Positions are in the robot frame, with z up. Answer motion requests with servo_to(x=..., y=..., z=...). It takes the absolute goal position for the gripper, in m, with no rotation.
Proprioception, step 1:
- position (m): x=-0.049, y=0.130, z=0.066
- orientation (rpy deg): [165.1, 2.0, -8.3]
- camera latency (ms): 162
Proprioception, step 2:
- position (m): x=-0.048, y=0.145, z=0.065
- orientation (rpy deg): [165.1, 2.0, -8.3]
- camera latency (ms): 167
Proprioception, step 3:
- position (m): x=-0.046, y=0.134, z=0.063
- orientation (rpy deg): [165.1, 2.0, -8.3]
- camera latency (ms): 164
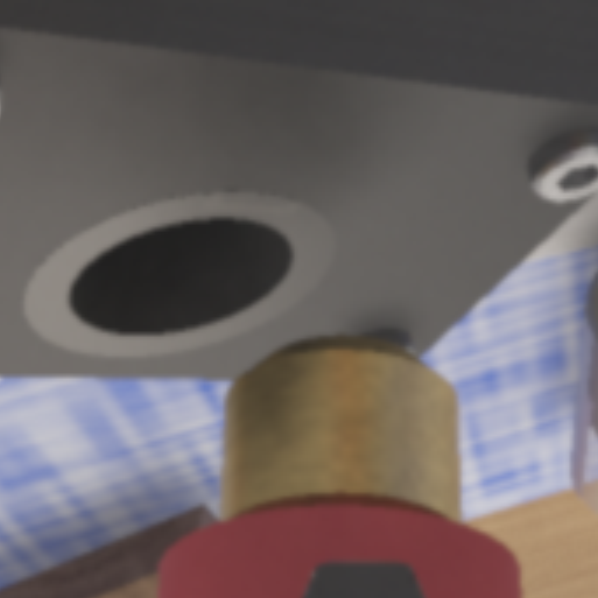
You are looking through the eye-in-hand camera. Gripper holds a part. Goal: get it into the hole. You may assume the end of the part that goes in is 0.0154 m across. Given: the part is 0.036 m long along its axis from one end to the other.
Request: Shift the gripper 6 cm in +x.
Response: servo_to(x=0.014, y=0.134, z=0.063)
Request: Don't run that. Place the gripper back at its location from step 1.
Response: servo_to(x=-0.049, y=0.130, z=0.066)
